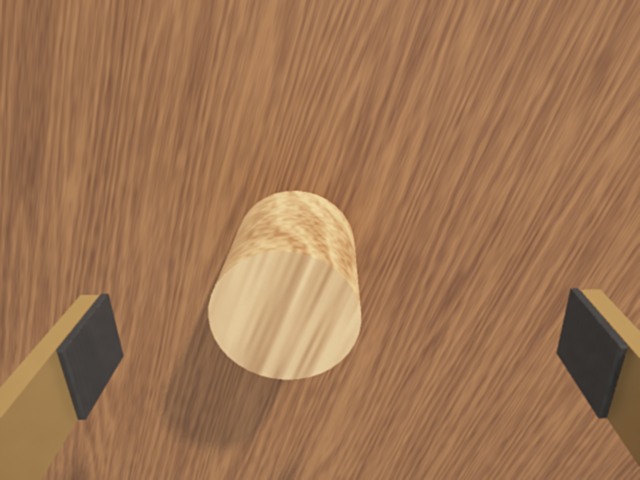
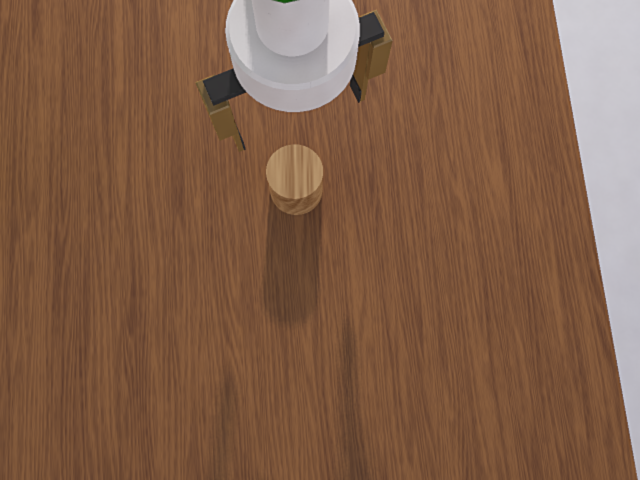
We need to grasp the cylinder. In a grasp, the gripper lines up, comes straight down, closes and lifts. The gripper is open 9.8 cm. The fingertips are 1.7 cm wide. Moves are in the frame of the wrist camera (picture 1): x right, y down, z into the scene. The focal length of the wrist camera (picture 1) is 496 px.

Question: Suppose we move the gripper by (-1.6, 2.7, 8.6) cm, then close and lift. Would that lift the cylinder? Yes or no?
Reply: No

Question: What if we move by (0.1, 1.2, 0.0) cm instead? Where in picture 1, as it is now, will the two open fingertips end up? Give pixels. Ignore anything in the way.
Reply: (122, 378) and (567, 375)
